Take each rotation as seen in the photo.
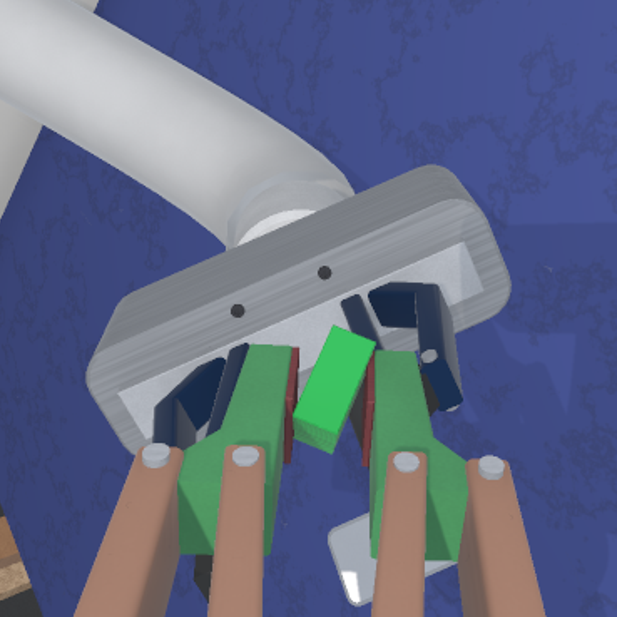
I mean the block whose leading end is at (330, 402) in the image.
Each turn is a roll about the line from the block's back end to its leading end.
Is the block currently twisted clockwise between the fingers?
yes
